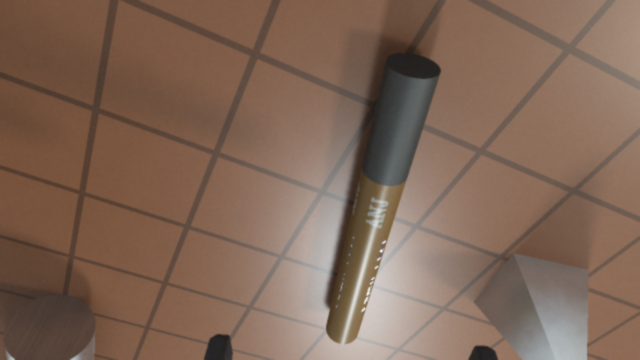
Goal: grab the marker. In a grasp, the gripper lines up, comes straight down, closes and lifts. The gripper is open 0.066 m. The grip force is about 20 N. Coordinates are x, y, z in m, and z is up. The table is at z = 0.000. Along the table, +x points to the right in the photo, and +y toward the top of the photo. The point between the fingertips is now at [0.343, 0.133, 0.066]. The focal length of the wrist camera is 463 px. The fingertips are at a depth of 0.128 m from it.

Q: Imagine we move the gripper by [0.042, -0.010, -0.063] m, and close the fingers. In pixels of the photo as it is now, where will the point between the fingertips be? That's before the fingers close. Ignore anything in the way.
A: [453, 216]

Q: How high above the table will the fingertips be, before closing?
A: 0.003 m

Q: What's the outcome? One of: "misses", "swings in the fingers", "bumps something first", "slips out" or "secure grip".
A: bumps something first

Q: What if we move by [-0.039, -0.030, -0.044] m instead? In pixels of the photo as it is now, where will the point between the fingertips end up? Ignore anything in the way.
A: [246, 283]

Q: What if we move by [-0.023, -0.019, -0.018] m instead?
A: [279, 328]

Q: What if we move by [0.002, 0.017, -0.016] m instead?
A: [358, 266]
